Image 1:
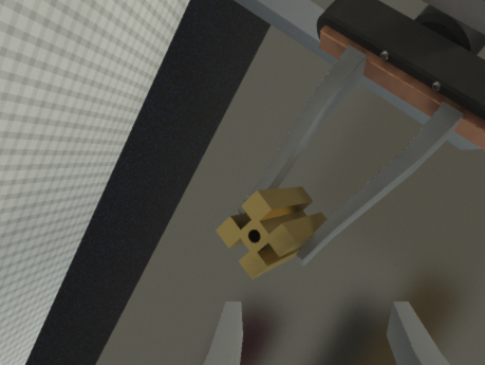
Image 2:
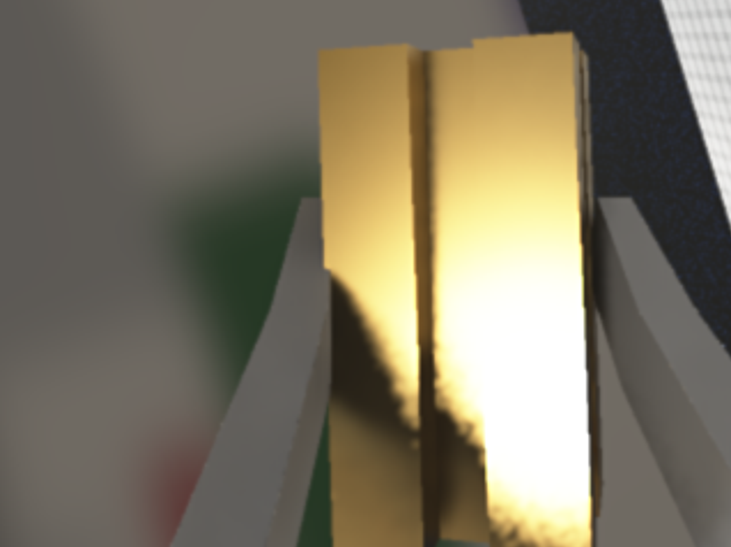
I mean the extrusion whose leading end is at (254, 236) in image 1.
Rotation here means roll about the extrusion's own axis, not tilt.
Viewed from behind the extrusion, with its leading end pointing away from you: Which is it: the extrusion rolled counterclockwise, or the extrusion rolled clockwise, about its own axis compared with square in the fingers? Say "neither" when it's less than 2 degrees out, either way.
counterclockwise

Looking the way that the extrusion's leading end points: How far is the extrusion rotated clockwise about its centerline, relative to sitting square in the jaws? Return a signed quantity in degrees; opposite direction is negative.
-17
